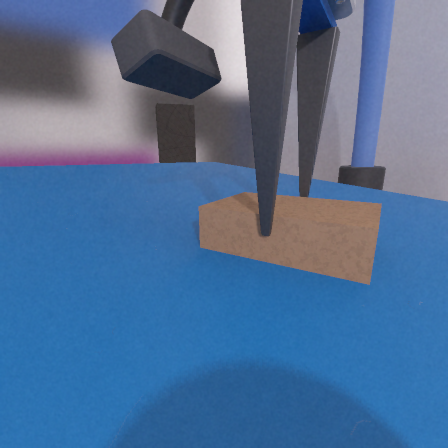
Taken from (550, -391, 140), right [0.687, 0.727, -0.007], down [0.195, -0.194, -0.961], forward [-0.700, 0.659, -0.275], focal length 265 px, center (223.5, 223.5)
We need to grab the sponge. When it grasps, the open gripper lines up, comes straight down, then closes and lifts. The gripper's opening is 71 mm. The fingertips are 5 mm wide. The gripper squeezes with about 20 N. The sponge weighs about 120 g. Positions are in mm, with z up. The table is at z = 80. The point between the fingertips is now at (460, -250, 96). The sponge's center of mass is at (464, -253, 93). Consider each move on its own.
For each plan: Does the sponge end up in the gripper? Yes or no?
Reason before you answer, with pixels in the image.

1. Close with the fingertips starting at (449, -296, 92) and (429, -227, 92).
Open fingertips: (224, 236) and (270, 211)
Their height above the table: 12 mm
Way in: clear.
The fingers overlap it by 14 mm from their tips.
Width at the pads: 60 mm
Once gripped, the pads press on it head-on.
Weight: about 120 g
Center of mass: (289, 225), 26 mm horizontally from the middle of where it's gripped
The pads can hold that.
Answer: Yes

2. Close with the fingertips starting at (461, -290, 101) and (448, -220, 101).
Open fingertips: (247, 225) and (297, 202)
Their height above the table: 21 mm
Way in: clear.
The fingers overlap it by 6 mm from their tips.
Width at the pads: 61 mm
Once gripped, the pads press on it about 5° from head-on.
Weight: about 120 g
Center of mass: (289, 225), 9 mm horizontally from the middle of where it's gripped
The pads can hold that.
Answer: Yes

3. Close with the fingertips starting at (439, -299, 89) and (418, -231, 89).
Open fingertips: (207, 240) and (256, 214)
Their height above the table: 9 mm
Way in: clear.
The fingers overlap it by 18 mm from their tips.
Width at the pads: 60 mm
Once gripped, the pads press on it head-on.
Weight: about 120 g
Center of mass: (289, 225), 37 mm horizontally from the middle of where it's gripped
The pads can hold that.
Answer: Yes

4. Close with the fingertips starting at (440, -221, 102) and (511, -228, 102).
Open fingertips: (287, 199) and (389, 218)
Their height above the table: 22 mm
Way in: clear.
The fingers overlap it by 4 mm from their tips.
They meet a corner or a slope.
That's too steep for friction to hold.
Answer: No

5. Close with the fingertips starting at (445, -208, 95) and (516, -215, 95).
Open fingertips: (302, 207) and (405, 227)
Their height above the table: 15 mm
Way in: clear.
The fingers overlap it by 11 mm from their tips.
They meet a corner or a slope.
That's too steep for friction to hold.
Answer: No

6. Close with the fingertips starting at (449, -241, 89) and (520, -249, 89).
Open fingertips: (281, 223) and (393, 254)
Their height above the table: 9 mm
Way in: a finger hits the sponge at (280, 200).
Answer: No

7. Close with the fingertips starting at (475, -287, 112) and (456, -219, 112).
Open fingertips: (274, 207) and (309, 188)
Their height above the table: 32 mm
Way in: clear.
Between the pads: nothing. They close 5 mm short of it.
Answer: No

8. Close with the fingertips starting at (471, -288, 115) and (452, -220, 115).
Open fingertips: (265, 200) and (303, 183)
Their height above the table: 35 mm
Way in: clear.
Between the pads: nothing. They close 9 mm short of it.
Answer: No
